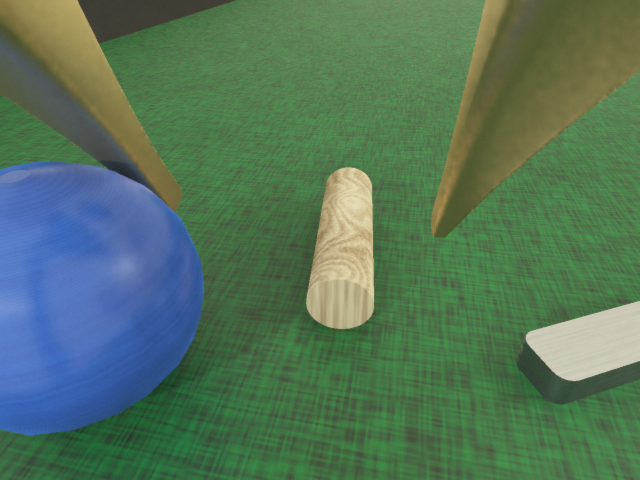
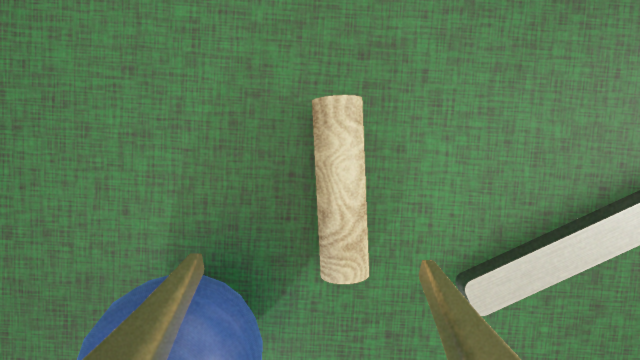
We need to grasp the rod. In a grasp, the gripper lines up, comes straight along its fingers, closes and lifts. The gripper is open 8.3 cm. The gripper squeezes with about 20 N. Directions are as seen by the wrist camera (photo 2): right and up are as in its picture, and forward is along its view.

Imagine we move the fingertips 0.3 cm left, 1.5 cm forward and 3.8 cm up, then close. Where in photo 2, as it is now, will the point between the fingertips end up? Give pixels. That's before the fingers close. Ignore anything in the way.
(307, 167)

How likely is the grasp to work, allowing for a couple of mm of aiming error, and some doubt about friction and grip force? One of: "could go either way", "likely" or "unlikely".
unlikely

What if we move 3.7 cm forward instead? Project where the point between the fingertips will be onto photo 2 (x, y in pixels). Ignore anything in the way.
(314, 245)
